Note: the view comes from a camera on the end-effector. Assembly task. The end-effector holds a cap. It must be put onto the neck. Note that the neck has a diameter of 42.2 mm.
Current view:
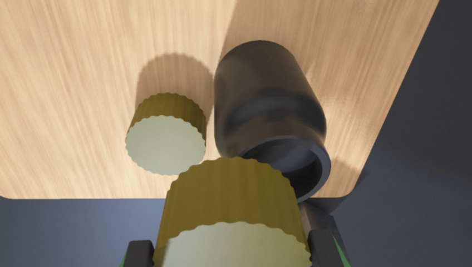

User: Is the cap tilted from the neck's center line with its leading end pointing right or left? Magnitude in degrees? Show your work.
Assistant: Leading end at [230, 205]
20 mm back along its center line: [231, 253]
If it were straight, that would be at [233, 254]
The difference has a component of 1.4 px left
At about 3.02 px/mm, that's 1.4 / 3.02 = 0.5 mm
Its back end leans asin(0.5 / 20) = 1° that way, so its leading end points right
=> Right, 1 degree
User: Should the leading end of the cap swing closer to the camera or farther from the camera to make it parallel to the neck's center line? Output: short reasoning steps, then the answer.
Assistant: If it were straight, the cap would be seen about 52° from end-on
It's seen about 50° from end-on
Its back end leans 52 - 50 = 2° closer to the camera, so its leading end points farther from the camera
=> Closer
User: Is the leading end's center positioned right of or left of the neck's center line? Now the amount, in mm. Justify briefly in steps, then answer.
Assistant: Leading end at [230, 205], neck at [280, 176]
Gap along the axis ≈ 11.1 mm
Pushed straight on, it lands at [229, 183]
Its miss has a component of 51.4 px left
Scale that way ≈ 2.42 px/mm
Offset = 51.4 / 2.42 = 21.2 mm
=> Left, 21.2 mm
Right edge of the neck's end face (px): [329, 169]
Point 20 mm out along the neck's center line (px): [290, 217]
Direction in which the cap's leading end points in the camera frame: [-0.02, -0.59, 0.81]
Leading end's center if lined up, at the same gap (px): [285, 197]
